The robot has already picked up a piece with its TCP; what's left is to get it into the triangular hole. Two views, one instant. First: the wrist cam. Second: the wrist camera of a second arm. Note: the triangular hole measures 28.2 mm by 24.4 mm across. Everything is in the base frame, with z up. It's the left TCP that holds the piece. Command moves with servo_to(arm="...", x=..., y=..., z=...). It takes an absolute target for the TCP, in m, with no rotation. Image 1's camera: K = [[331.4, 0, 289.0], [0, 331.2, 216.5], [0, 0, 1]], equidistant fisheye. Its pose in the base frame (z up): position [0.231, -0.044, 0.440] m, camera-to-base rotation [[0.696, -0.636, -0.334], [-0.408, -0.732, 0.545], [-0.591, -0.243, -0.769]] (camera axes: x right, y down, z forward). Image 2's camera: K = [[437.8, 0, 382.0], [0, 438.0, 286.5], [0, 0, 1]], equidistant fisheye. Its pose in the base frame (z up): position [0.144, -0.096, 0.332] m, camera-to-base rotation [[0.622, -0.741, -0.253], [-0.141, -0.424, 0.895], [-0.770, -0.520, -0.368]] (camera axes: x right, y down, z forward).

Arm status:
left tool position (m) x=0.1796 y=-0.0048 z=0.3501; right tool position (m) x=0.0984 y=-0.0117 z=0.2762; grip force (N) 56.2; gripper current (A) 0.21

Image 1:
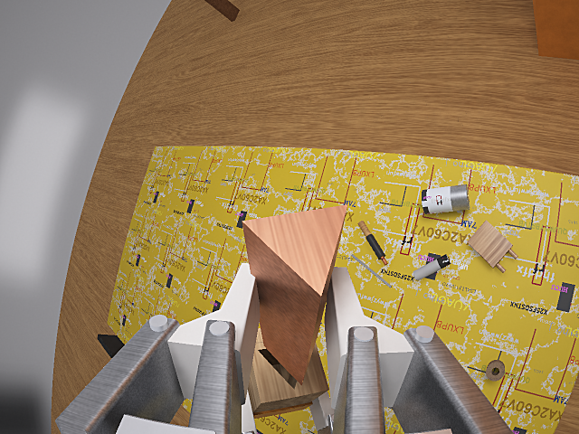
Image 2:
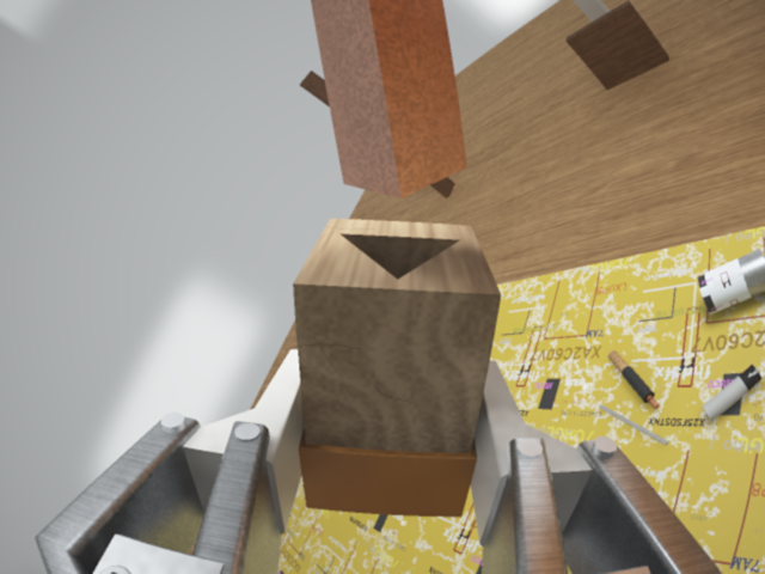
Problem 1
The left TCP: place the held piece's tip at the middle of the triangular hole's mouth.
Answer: servo_to(arm="left", x=0.1678, y=-0.0028, z=0.3411)
